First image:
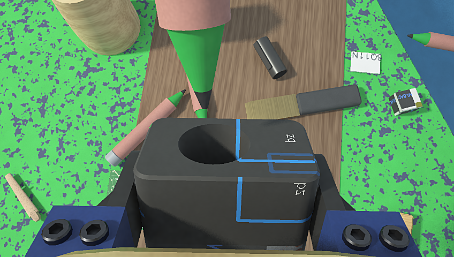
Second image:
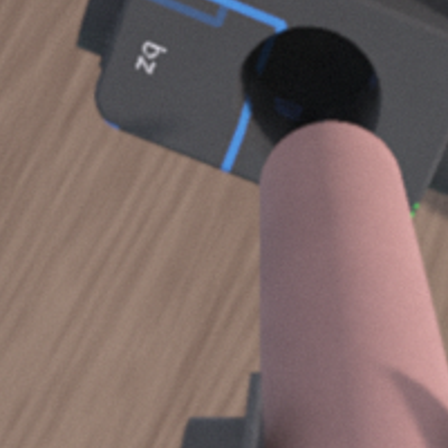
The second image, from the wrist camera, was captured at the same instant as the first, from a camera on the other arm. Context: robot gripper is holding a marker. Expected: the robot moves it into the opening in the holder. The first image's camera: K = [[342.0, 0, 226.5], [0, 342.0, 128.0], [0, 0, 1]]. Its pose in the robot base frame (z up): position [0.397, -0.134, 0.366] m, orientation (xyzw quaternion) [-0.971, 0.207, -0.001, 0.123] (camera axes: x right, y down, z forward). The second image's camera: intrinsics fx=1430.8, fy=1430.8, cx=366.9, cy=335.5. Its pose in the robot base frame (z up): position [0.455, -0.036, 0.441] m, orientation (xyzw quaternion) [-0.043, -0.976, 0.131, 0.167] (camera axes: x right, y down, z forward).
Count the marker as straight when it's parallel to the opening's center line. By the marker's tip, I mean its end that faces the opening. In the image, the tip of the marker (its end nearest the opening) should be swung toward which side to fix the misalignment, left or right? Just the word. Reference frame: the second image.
right
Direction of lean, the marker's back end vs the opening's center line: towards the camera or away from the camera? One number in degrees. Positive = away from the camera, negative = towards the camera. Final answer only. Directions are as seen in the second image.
2
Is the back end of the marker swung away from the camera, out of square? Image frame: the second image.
Yes
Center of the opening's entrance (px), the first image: (214, 142)
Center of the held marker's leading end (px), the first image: (204, 107)
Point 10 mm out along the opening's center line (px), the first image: (214, 110)
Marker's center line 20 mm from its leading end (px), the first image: (196, 29)
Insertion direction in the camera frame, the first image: [-0.01, 0.85, 0.52]
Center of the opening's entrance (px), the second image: (307, 100)
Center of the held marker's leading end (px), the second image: (323, 126)
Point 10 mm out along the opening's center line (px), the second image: (304, 121)
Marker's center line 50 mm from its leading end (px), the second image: (344, 299)
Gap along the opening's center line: 11.0 mm
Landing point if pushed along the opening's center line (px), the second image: (325, 103)
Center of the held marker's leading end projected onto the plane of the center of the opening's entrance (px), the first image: (205, 143)
